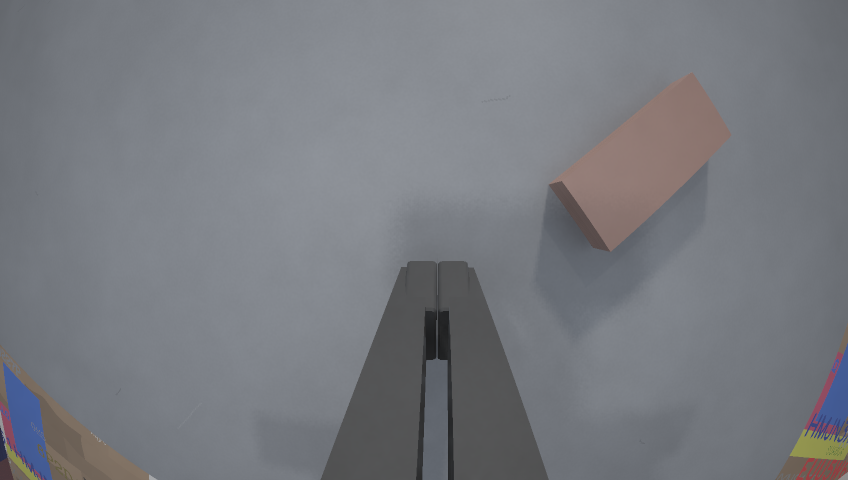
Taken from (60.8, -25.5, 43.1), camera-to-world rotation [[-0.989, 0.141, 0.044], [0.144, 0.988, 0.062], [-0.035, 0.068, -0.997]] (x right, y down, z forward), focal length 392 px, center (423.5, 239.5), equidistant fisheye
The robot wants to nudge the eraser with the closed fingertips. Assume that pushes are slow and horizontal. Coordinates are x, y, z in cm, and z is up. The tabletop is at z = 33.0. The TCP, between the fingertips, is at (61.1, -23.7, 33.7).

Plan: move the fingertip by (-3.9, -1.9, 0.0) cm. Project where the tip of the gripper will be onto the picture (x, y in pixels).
(580, 187)

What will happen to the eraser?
It slides along with almost no turn.

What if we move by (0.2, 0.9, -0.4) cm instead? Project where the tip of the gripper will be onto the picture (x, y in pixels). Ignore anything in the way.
(434, 318)

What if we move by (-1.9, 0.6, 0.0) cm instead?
(517, 298)

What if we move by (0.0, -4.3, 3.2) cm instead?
(399, 63)
